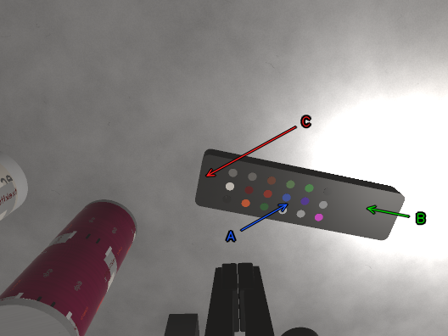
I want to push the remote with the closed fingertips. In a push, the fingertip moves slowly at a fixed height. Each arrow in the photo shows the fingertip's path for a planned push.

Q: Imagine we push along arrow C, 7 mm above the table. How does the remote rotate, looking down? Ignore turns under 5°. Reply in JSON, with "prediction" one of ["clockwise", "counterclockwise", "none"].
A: {"prediction": "counterclockwise"}
